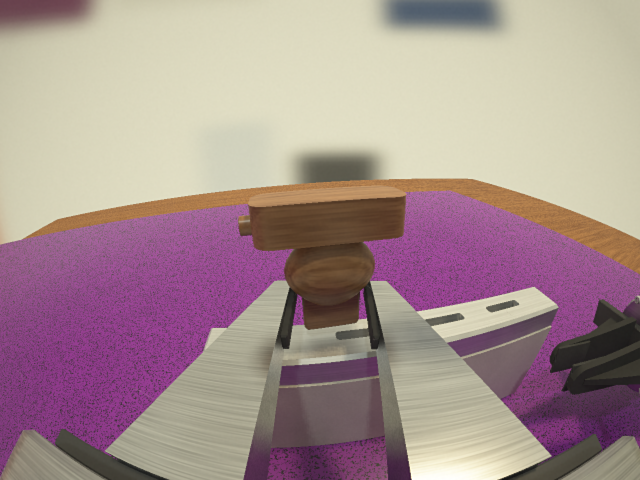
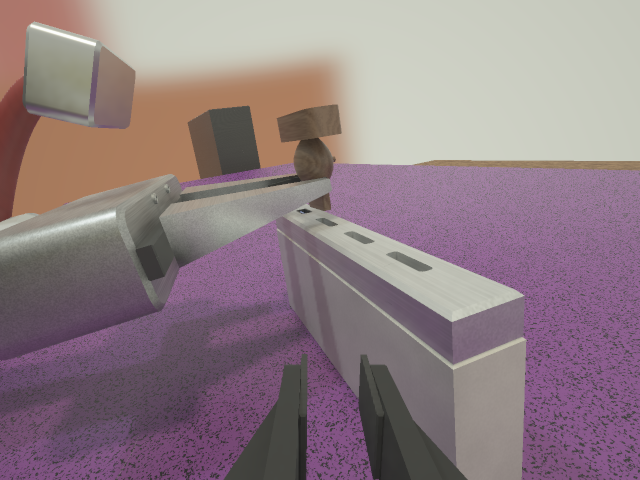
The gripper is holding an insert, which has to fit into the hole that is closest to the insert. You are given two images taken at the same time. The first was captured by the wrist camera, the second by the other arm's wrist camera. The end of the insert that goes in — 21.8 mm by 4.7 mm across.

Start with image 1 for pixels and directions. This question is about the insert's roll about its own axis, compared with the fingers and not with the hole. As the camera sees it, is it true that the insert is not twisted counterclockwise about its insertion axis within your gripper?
No
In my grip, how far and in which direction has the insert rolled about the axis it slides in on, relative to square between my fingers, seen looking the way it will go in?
11° counterclockwise
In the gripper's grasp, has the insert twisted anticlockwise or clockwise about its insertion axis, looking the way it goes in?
Anticlockwise
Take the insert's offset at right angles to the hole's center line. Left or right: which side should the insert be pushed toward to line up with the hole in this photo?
right
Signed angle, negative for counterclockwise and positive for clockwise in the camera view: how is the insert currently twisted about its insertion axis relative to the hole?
-4°
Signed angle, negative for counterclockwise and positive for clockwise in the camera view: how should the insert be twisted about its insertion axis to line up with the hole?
4°
